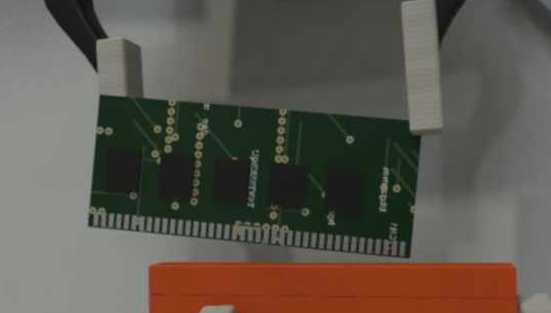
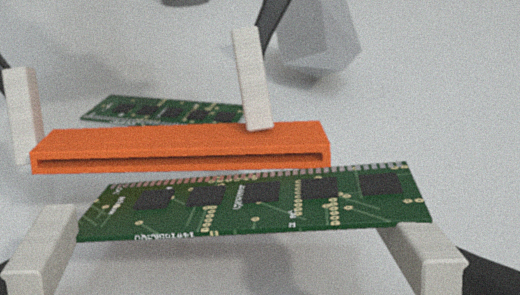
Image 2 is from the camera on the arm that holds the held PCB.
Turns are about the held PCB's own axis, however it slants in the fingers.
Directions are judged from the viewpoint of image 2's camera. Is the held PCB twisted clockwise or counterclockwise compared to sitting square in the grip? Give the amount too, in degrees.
Counterclockwise, 6°
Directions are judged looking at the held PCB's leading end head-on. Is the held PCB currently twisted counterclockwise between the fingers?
No
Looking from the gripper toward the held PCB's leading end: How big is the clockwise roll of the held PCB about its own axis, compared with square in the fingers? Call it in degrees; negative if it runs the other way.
-6
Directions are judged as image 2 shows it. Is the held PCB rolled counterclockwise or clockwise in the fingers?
Counterclockwise
